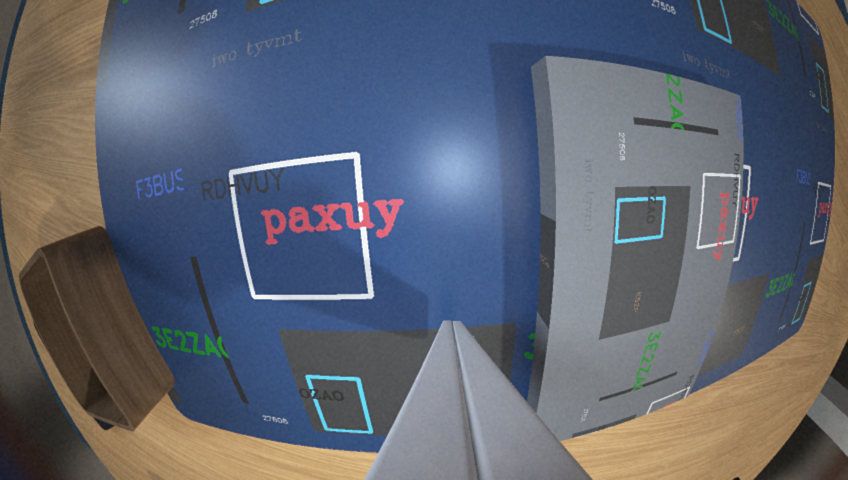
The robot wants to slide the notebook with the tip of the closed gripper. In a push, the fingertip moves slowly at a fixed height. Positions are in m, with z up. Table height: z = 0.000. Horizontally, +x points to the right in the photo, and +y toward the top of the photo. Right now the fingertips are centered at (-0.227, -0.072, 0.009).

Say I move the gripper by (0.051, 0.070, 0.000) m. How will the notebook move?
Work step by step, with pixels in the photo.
The push goes from (449, 341) to (614, 135).
In the photo, it goes mostly up.
The center of mass is at (653, 279).
The push's line passes left of the center of mass.
Pushing up, left of the center of mass, turns it clockwise.
Answer: It slides, and turns clockwise by about 15° (seen from above).

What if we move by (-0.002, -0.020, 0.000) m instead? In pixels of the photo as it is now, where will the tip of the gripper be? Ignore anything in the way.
(443, 384)

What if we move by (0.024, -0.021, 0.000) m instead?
(509, 383)
